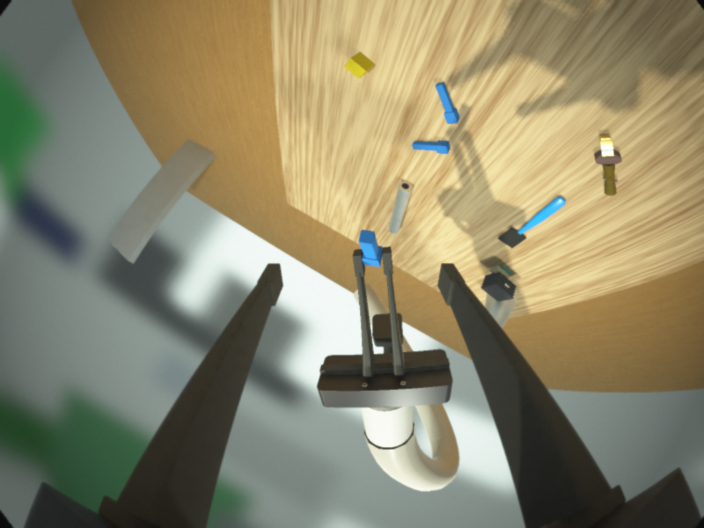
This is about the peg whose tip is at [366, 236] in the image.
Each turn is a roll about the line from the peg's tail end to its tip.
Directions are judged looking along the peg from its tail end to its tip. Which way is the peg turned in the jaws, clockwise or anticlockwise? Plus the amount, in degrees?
14° anticlockwise
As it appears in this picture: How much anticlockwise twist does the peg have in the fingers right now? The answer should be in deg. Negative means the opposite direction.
-14
